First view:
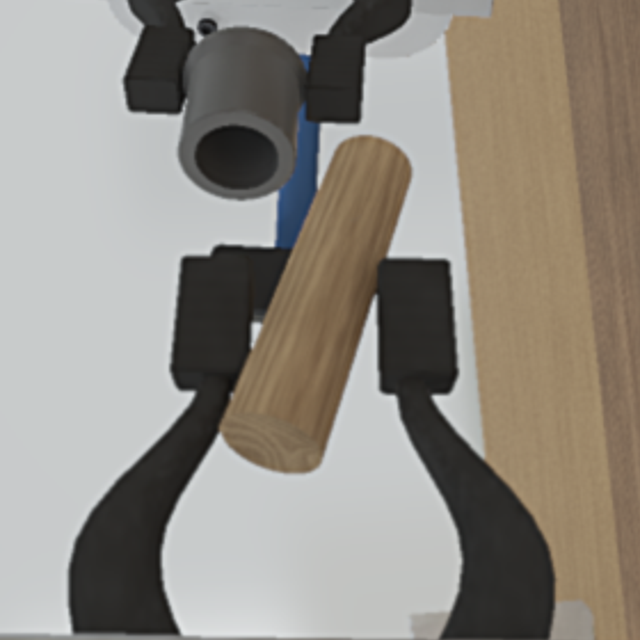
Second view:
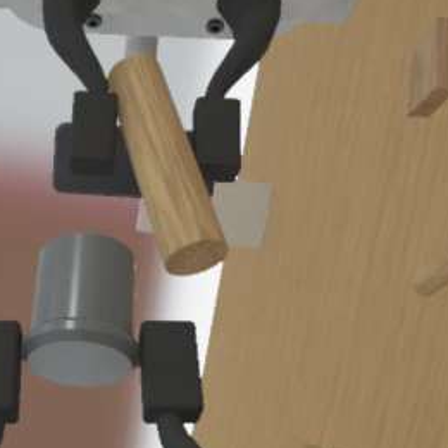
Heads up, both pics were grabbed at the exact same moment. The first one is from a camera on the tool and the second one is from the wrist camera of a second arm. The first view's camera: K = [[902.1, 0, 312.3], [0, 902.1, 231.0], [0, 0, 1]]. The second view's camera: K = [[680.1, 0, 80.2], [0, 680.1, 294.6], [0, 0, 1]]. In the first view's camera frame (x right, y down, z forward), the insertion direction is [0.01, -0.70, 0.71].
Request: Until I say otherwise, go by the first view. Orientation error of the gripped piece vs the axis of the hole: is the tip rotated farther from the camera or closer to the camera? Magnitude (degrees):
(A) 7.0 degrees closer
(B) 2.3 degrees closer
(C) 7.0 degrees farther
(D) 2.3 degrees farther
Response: B
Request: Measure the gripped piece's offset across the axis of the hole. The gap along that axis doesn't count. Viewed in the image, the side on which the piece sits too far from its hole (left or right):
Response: Right
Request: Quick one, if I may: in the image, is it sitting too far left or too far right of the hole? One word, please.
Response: right
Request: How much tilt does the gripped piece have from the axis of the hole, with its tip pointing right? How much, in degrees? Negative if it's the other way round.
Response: 15.5
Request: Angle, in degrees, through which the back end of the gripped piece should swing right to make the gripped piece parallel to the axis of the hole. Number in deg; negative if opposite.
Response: 15.5
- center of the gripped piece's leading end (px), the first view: (372, 167)
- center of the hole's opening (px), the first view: (236, 158)
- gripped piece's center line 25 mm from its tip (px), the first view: (331, 277)
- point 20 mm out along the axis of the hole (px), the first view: (227, 243)
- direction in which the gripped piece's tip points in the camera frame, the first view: [0.28, -0.70, 0.66]
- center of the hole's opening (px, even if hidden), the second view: (87, 260)
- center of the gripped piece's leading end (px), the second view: (196, 258)
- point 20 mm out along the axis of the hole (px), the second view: (93, 185)
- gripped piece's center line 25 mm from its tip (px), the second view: (164, 166)
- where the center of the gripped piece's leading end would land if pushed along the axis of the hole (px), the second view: (196, 266)
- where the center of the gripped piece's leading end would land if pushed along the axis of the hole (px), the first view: (371, 159)
